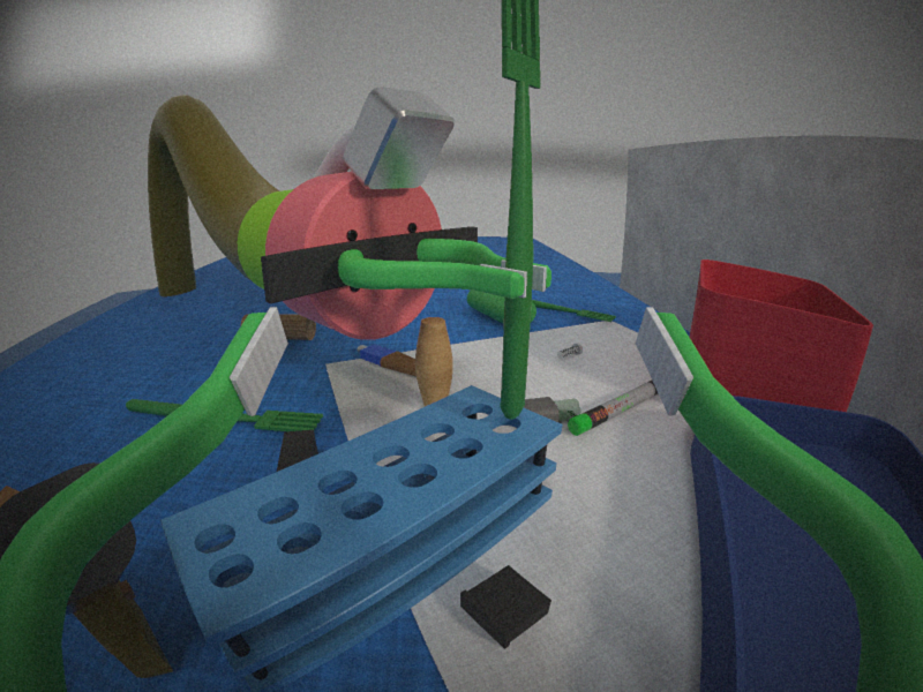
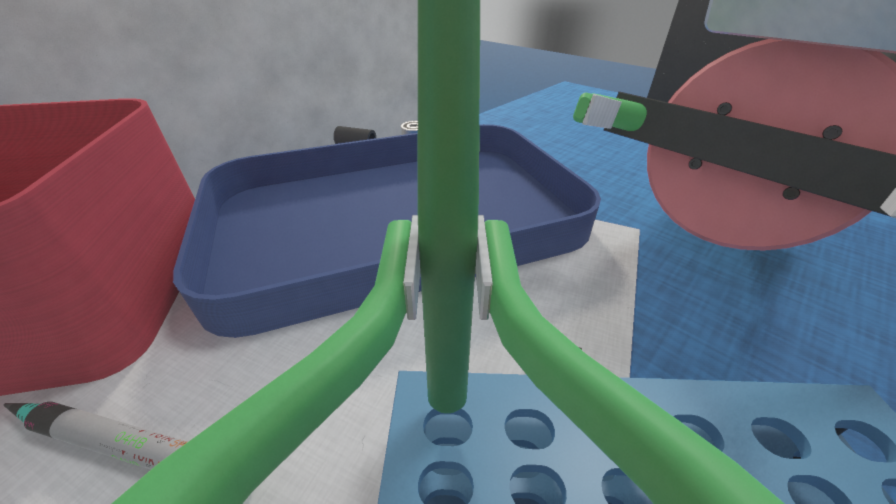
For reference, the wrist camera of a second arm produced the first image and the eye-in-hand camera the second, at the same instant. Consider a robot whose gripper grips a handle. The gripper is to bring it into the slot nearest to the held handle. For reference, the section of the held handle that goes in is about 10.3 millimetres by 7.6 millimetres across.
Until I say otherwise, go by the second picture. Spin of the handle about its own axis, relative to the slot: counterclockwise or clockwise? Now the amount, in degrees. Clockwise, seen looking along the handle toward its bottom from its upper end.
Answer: Counterclockwise, 2 degrees
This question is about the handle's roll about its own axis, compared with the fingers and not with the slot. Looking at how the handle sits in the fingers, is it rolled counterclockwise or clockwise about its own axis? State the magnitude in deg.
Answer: 0 degrees
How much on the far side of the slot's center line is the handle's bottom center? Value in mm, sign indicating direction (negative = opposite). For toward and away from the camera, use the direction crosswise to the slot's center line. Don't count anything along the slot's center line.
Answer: 2.9
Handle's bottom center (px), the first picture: (511, 415)
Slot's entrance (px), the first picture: (504, 424)
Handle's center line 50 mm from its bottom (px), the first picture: (518, 287)
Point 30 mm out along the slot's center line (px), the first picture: (508, 353)
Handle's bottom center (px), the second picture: (447, 405)
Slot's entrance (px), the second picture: (447, 425)
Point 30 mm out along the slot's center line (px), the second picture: (447, 360)
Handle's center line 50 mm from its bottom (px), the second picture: (447, 266)
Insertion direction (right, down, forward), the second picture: [0.00, 0.78, 0.63]
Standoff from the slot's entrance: 5.3 mm
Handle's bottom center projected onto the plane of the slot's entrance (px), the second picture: (447, 414)
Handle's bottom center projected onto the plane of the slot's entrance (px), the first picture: (511, 426)
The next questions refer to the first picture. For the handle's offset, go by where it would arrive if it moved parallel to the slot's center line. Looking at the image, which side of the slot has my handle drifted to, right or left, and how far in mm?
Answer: Right, 2.5 mm
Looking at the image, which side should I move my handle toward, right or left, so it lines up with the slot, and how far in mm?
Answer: Left, 2.5 mm
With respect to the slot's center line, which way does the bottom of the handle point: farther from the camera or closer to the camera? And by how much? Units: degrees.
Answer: 0 degrees
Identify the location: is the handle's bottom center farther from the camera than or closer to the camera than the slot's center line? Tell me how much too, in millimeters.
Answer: Closer, 1.6 mm
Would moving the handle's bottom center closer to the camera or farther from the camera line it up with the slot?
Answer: Farther
